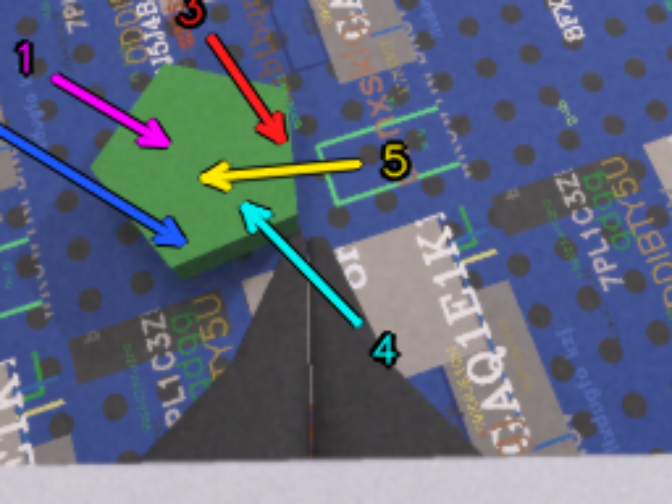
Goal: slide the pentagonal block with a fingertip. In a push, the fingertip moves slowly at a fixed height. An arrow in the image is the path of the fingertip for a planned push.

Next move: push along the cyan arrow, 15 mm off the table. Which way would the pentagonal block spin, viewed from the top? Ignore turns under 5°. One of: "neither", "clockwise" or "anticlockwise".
neither
